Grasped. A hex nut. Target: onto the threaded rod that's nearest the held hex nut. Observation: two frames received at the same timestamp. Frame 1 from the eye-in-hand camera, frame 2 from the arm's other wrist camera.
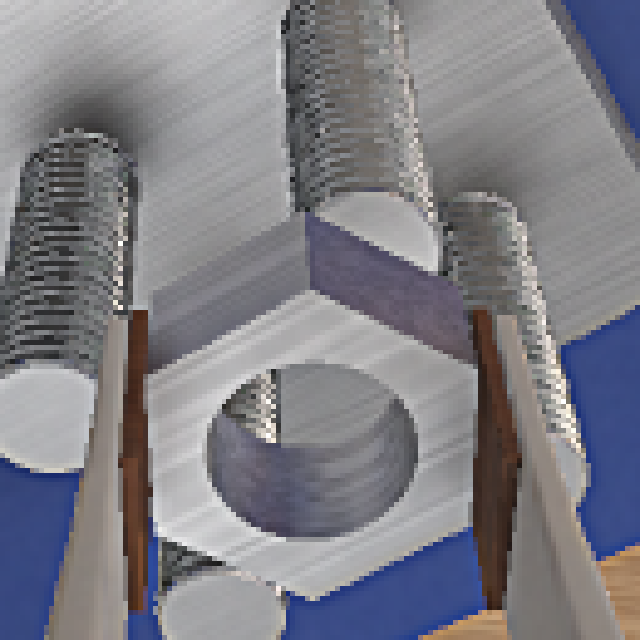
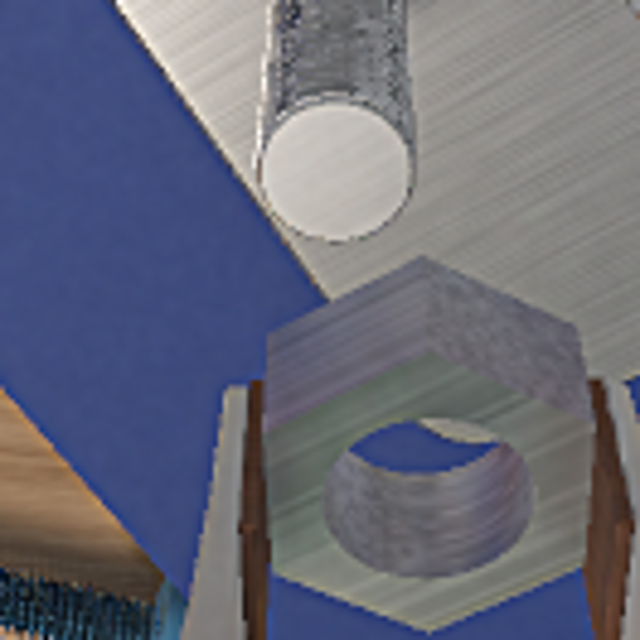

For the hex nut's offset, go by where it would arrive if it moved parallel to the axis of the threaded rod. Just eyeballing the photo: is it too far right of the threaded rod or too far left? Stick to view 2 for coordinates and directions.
It's too far right.
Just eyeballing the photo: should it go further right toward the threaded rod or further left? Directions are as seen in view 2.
It should go further left.
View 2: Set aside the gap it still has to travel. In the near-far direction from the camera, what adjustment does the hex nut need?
Move it nearer the camera.
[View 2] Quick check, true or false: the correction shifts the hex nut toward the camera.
True
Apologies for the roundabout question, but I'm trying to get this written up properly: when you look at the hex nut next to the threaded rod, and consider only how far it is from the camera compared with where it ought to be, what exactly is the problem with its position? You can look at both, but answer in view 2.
It's too far from the camera
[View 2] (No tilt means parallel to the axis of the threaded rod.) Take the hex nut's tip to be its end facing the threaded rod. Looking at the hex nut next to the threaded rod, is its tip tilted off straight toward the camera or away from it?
Its tip is tilted off toward the camera.
